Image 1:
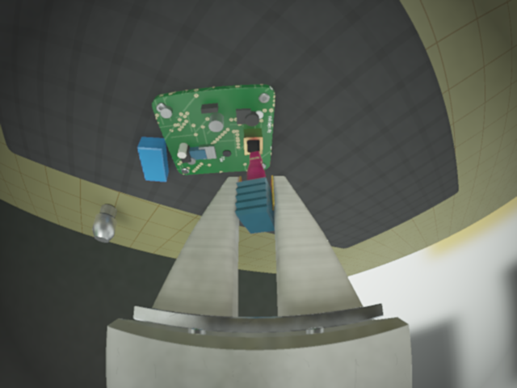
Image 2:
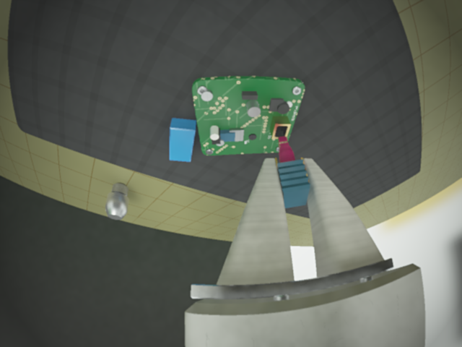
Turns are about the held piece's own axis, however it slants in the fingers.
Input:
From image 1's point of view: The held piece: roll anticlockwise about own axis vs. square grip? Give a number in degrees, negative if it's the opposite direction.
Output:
+14
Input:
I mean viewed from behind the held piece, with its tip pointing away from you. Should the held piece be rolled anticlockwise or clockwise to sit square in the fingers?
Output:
clockwise
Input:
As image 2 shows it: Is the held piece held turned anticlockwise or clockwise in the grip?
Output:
anticlockwise
